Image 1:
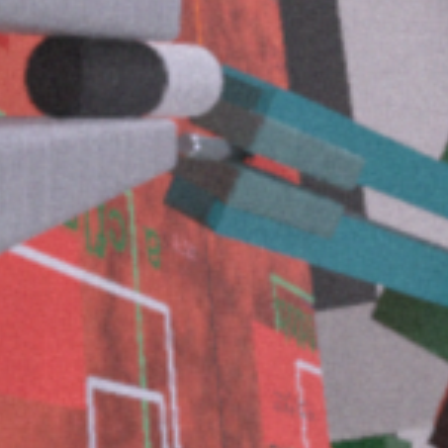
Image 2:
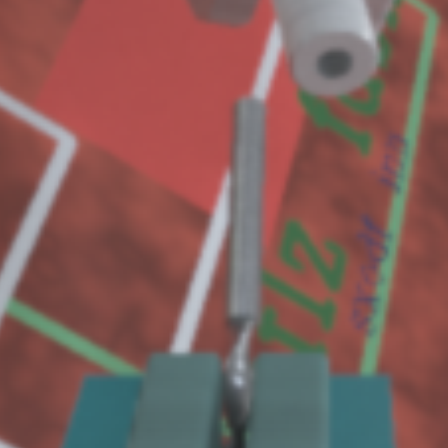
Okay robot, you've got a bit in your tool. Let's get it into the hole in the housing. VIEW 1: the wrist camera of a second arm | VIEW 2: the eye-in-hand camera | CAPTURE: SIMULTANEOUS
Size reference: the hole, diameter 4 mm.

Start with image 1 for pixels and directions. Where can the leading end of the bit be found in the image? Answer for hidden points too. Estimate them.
[185, 144]
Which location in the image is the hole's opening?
[191, 80]
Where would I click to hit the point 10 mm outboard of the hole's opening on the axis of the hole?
[224, 82]
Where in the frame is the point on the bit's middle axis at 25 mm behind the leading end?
[218, 149]
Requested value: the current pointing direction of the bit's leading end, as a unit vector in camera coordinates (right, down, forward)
[-0.12, -0.04, -0.99]
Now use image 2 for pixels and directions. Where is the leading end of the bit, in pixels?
[249, 104]
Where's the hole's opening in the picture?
[334, 64]
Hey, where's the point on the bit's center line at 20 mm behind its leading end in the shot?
[243, 282]
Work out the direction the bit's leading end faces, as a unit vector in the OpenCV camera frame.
[0.00, -0.83, 0.56]
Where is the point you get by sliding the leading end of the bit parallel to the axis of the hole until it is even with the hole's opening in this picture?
[243, 74]
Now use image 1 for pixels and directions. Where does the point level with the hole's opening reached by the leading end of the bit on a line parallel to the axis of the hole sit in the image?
[169, 145]
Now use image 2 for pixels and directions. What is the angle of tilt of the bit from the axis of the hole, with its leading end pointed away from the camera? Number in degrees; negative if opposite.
-12
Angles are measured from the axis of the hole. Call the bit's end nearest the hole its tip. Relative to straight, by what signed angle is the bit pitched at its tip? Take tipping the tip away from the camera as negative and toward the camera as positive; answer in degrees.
+12°
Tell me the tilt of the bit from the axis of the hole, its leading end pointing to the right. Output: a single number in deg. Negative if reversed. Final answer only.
12
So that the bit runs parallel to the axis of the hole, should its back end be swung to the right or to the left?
Right
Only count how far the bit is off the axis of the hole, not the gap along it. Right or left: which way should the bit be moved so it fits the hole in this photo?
right
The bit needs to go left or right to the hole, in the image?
Right
